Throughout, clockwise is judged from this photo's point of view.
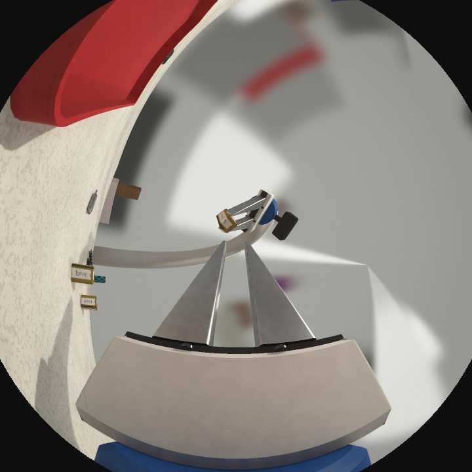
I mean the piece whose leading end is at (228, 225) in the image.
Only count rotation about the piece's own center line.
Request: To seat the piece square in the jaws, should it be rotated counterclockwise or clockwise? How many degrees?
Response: Counterclockwise, 29°

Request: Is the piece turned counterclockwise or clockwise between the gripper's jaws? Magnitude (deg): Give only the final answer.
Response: Clockwise, 29°
